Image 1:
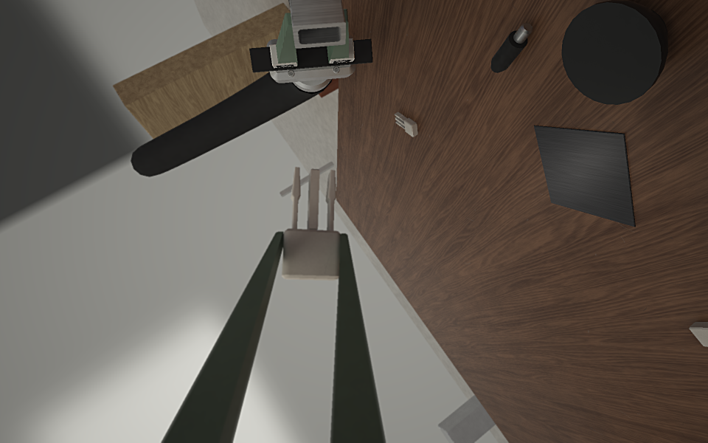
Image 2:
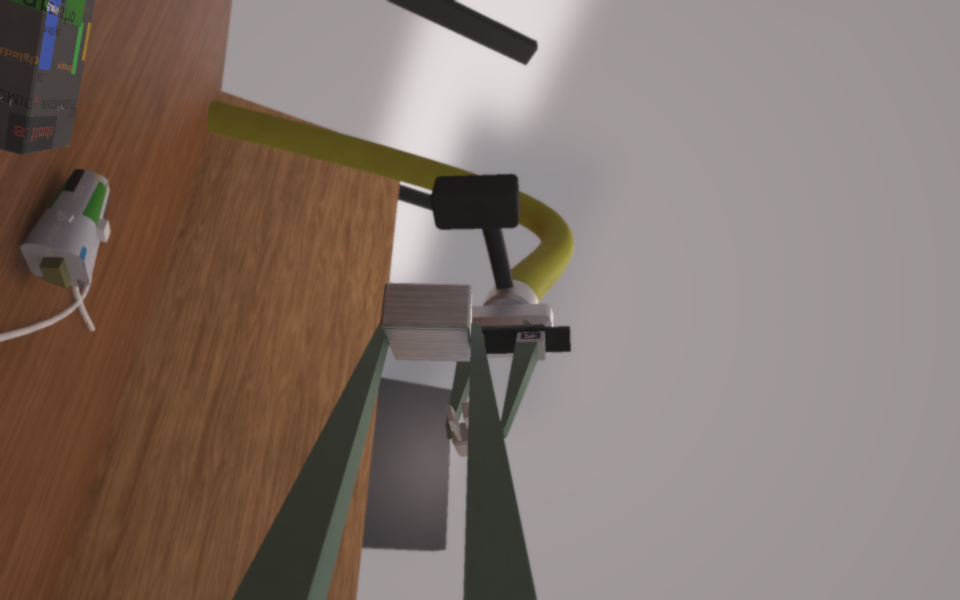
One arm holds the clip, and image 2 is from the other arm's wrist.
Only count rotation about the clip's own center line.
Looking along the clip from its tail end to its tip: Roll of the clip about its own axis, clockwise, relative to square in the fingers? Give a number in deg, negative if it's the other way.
11
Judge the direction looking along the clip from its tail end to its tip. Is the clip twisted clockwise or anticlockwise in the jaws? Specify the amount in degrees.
clockwise, 11 degrees
